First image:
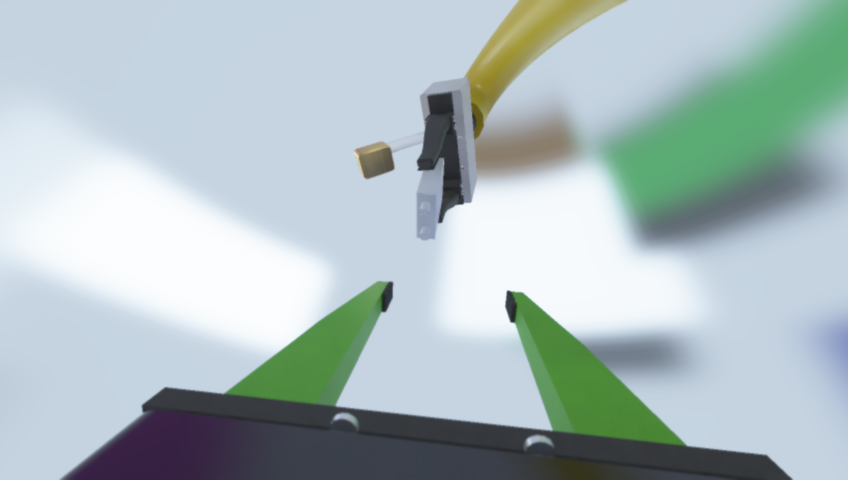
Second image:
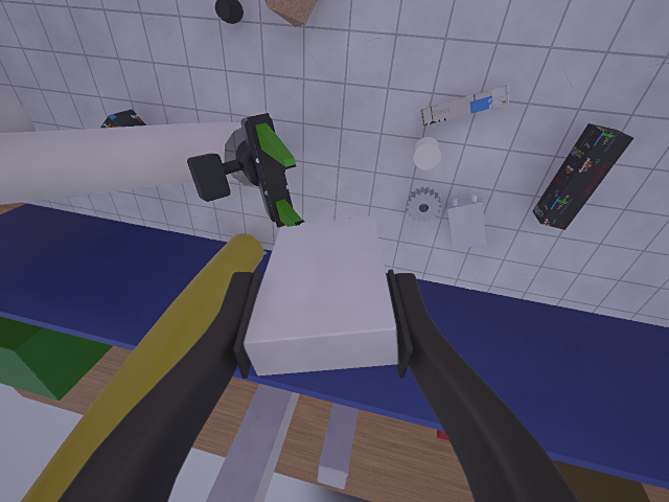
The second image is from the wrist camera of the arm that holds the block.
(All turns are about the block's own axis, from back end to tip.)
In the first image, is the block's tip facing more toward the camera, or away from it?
toward
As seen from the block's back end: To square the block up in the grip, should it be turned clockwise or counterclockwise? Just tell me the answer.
clockwise
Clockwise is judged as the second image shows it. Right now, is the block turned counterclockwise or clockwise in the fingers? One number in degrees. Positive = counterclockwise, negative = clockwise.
11
